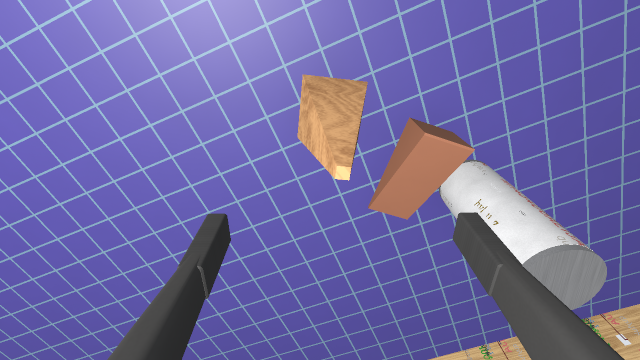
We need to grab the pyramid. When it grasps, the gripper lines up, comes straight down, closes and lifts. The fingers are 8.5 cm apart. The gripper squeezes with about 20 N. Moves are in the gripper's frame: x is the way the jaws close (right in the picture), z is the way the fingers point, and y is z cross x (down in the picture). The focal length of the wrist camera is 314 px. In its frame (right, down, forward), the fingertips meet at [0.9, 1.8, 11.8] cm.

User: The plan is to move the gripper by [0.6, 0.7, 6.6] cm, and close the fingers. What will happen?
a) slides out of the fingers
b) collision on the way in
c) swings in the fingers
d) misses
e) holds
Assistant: e

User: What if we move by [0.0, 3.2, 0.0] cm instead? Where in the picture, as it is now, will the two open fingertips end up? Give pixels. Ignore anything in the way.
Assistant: [239, 290] and [440, 289]

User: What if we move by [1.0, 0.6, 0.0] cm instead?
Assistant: [256, 239] and [476, 238]

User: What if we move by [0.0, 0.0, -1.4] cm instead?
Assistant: [219, 252] and [471, 250]

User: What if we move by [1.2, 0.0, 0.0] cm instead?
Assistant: [262, 227] and [487, 225]
